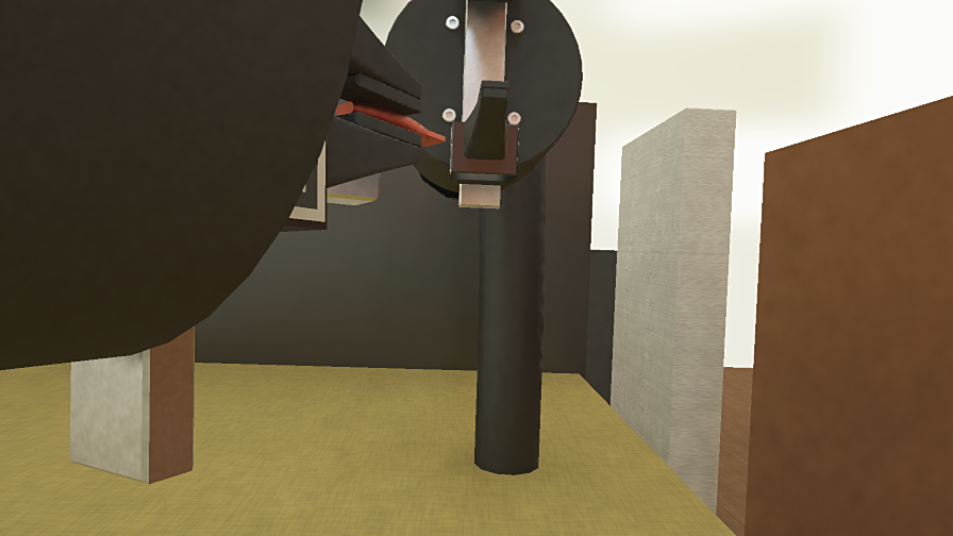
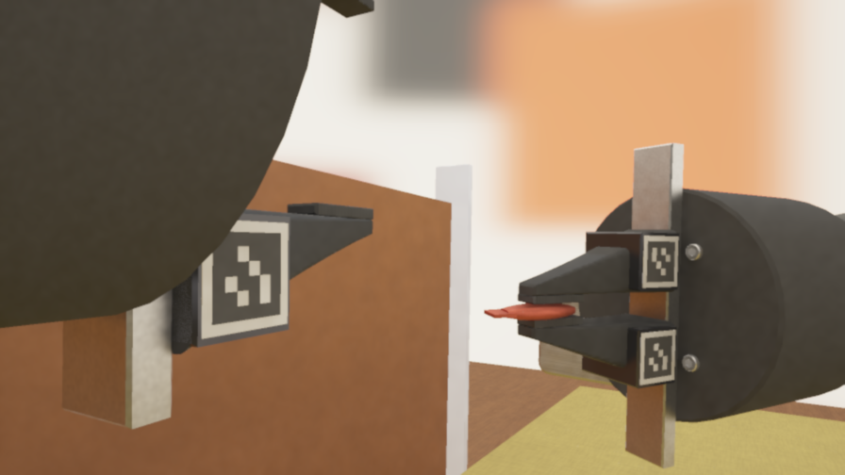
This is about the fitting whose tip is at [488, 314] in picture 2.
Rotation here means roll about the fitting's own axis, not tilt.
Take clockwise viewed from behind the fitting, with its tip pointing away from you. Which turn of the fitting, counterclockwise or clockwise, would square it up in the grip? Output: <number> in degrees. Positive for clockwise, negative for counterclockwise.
7
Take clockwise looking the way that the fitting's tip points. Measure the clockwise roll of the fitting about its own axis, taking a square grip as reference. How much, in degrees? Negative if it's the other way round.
-7
